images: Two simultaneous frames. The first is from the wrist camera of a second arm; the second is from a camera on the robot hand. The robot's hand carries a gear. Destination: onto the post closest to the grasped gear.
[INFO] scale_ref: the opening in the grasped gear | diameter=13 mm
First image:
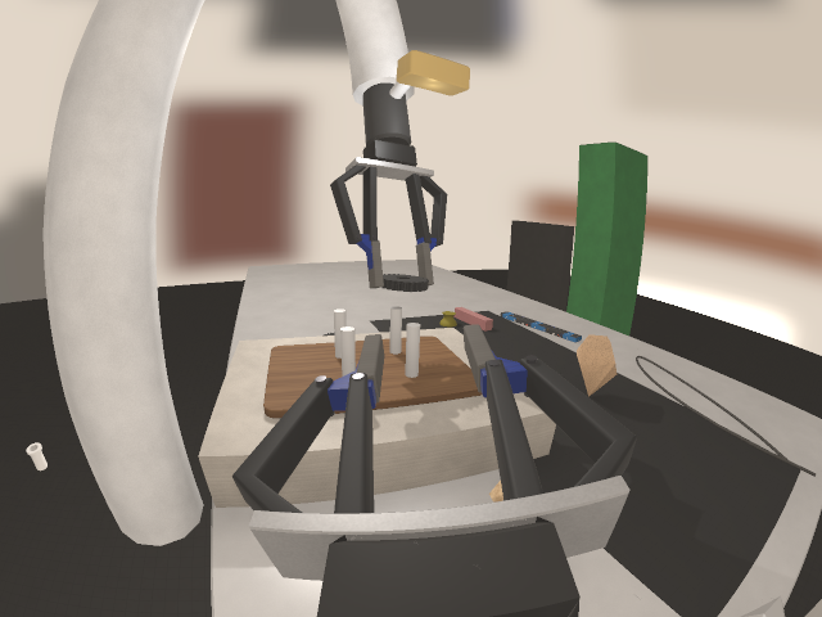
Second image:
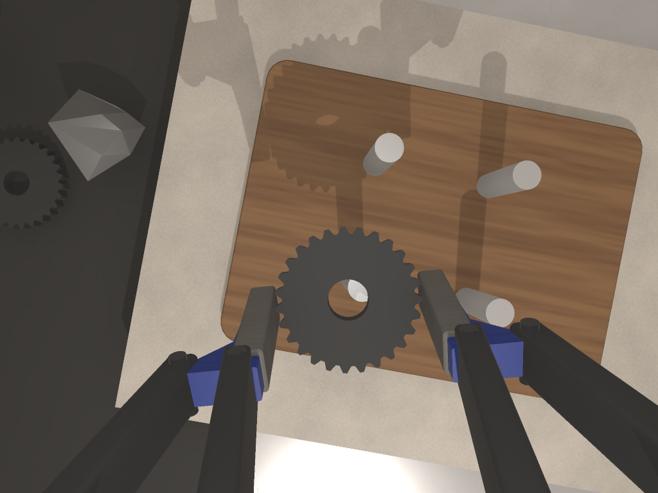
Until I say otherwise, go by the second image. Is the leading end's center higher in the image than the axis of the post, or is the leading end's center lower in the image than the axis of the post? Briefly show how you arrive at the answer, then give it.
Leading end at (348, 297), post at (362, 287)
Gap along the axis ≈ 18.8 mm
Pushed straight on, it lands at (344, 291)
Its miss has a component of 4.2 px down in the image
Scale that way ≈ 2.74 px/mm
Offset = 4.2 / 2.74 = 1.5 mm
=> Lower

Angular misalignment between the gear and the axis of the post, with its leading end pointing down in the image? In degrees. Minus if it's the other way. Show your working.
Leading end at (348, 297)
10 mm back along its center line: (348, 300)
If it were straight, that would be at (350, 300)
The difference has a component of 0.0 px up in the image
At about 3.2 px/mm, that's 0.0 / 3.2 = 0.0 mm
Its back end leans asin(0.0 / 10) = 0° that way
=> 0

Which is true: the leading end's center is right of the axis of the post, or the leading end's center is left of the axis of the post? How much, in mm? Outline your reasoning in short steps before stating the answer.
Leading end at (348, 297), post at (362, 287)
Gap along the axis ≈ 18.8 mm
Pushed straight on, it lands at (344, 291)
Its miss has a component of 18.2 px left
Scale that way ≈ 2.74 px/mm
Offset = 18.2 / 2.74 = 6.6 mm
=> Left, 6.6 mm
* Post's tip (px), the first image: (396, 307)
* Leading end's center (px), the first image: (402, 286)
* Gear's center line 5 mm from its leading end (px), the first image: (403, 281)
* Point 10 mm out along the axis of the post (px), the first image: (396, 297)
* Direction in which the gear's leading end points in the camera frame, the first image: [-0.08, 0.97, 0.23]
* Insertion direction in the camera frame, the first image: [-0.03, 0.97, 0.26]
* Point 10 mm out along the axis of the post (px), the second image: (365, 289)
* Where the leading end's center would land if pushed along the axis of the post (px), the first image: (402, 306)

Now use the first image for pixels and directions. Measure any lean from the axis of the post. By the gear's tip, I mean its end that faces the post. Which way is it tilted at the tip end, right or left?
left
